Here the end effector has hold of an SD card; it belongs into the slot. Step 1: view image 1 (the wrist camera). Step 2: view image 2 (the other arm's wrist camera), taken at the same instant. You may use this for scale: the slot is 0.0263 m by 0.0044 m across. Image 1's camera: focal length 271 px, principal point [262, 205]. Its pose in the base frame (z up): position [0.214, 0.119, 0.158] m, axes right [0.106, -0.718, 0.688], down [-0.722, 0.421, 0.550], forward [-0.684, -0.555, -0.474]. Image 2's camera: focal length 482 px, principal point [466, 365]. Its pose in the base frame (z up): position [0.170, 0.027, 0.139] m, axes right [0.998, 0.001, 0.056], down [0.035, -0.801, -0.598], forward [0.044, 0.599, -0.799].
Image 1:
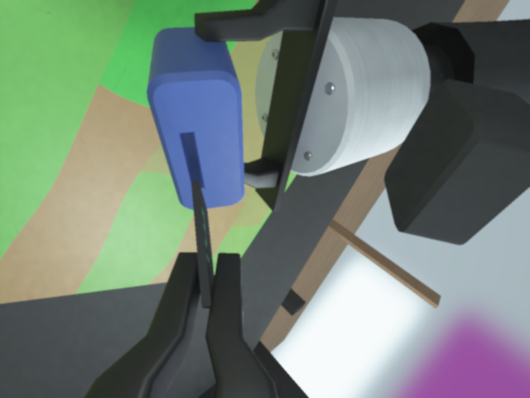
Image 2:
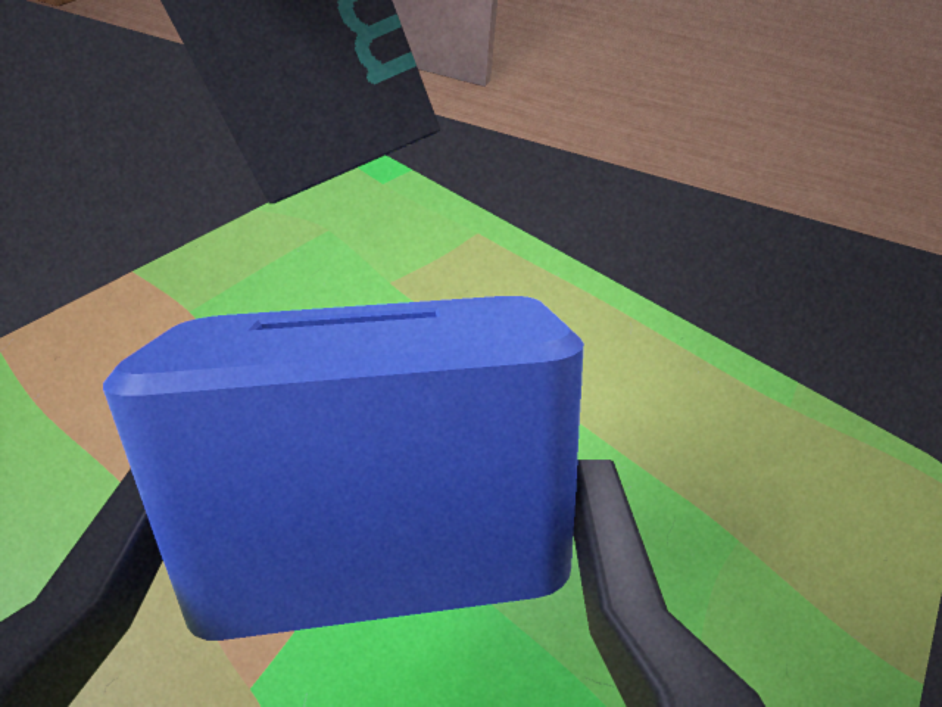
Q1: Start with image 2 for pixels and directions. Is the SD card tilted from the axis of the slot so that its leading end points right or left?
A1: Right
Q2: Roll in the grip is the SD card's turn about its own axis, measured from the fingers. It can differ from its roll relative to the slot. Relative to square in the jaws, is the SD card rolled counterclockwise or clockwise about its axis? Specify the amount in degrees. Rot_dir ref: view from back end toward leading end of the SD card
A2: 5° clockwise
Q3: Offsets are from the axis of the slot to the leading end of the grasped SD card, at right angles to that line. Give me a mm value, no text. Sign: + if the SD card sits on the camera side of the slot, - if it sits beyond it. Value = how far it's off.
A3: 3
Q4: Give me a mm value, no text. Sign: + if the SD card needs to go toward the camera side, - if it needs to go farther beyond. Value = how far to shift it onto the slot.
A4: -3
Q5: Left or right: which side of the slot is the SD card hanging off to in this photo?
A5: right
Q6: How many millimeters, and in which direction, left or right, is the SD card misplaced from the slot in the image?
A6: 4 mm, right
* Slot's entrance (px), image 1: [192, 164]
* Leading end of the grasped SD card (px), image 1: [200, 197]
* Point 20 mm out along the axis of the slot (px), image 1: [195, 205]
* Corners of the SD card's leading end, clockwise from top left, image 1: [190, 180], [198, 179], [207, 210], [201, 211]
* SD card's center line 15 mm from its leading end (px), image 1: [204, 245]
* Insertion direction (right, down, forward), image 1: [-0.20, -0.75, 0.63]
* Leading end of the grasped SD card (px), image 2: [355, 168]
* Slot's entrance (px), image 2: [348, 318]
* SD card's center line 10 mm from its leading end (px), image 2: [318, 86]
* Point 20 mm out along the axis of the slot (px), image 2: [328, 174]
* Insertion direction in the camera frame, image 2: [0.04, 0.93, 0.37]
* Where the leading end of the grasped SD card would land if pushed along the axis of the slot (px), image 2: [373, 320]
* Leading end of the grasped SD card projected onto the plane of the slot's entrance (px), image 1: [196, 155]
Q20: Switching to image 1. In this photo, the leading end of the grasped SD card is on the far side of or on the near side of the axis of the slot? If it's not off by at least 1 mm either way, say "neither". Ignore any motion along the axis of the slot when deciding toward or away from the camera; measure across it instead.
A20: Near side
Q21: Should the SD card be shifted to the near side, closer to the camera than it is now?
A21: No
